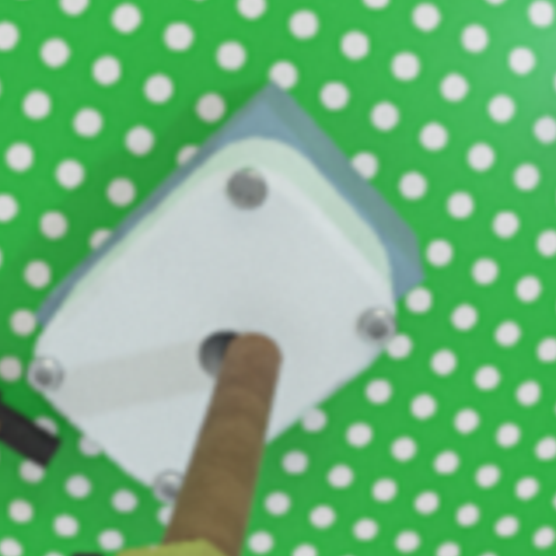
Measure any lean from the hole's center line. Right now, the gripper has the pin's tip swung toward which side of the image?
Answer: Right
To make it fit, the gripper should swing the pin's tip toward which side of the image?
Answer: Left
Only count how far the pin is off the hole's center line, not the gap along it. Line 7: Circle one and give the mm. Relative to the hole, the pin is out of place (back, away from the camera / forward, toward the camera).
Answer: Forward, toward the camera, 2.0 mm
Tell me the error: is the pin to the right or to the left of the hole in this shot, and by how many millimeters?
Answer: To the right, 4.4 millimeters
